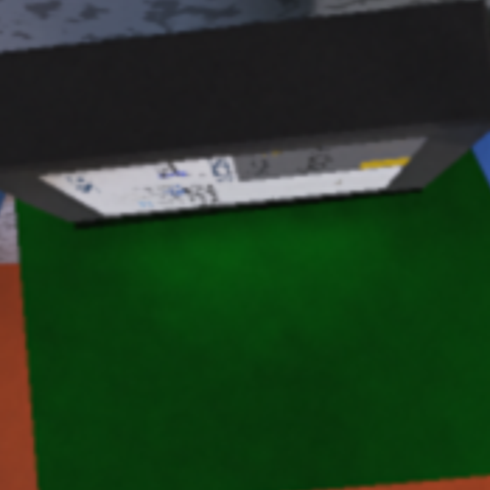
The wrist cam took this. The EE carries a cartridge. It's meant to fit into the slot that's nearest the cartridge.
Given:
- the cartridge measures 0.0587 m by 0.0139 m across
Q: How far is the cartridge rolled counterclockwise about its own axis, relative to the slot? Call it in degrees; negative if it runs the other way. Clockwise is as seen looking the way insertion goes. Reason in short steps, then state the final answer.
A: Across its leading end, its midline runs from (70, 180) to (414, 146)
Matched to the slot, that would run from (71, 182) to (414, 143)
So it's rolled about 1° clockwise
=> -1
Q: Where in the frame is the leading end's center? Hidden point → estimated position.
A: (240, 163)
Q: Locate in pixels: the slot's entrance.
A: (242, 168)
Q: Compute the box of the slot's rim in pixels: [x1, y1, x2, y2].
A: [67, 105, 423, 230]
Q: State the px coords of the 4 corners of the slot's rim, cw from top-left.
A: (67, 146), (412, 105), (423, 192), (74, 230)
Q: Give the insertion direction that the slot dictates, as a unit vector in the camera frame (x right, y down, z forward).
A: [0.08, 0.10, 0.99]
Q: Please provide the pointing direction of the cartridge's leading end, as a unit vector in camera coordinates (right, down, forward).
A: [0.08, 0.09, 0.99]
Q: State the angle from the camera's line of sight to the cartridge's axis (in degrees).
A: 9
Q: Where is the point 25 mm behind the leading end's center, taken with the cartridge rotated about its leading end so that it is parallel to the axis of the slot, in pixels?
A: (233, 134)
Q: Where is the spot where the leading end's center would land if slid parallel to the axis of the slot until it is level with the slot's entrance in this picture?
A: (241, 167)
